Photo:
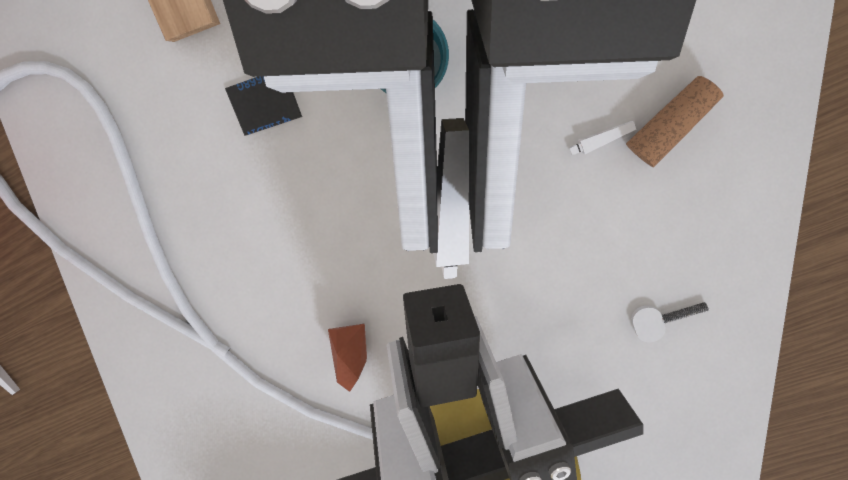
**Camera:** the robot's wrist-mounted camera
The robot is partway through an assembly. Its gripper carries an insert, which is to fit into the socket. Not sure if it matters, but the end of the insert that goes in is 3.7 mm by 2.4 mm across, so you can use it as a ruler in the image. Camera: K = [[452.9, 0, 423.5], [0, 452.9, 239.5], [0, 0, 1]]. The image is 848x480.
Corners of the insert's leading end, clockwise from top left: (442, 267), (451, 266), (454, 278), (444, 279)
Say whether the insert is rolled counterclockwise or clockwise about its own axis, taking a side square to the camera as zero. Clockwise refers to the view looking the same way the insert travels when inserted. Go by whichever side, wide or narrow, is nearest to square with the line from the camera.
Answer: Counterclockwise
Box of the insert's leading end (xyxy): [442, 266, 454, 279]
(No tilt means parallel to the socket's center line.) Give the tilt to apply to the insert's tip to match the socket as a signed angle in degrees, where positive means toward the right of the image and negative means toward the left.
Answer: +2.2°
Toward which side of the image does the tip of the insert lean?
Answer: Left
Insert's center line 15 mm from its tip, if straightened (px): (447, 206)
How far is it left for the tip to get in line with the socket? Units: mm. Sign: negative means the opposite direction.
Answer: 2
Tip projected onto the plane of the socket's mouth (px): (449, 337)
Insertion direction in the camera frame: [0.04, 0.77, 0.64]
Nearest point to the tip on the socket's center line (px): (437, 249)
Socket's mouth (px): (439, 313)
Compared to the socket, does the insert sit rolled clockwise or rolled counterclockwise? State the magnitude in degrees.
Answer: Clockwise, 2.9 degrees
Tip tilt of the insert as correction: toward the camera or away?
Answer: As correction, the tip should be tilted 1.7° toward the camera.
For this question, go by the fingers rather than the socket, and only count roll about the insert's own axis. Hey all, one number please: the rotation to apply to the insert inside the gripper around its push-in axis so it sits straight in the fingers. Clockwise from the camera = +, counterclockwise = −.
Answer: 8.6°
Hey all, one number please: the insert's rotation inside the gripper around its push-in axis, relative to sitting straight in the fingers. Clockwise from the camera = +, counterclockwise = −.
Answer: -8.6°
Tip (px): (448, 272)
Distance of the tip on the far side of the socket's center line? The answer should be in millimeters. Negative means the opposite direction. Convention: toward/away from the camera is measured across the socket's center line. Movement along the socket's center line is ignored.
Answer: -7
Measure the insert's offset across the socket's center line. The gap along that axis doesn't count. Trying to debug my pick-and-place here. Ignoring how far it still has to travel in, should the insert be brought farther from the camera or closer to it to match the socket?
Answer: Farther
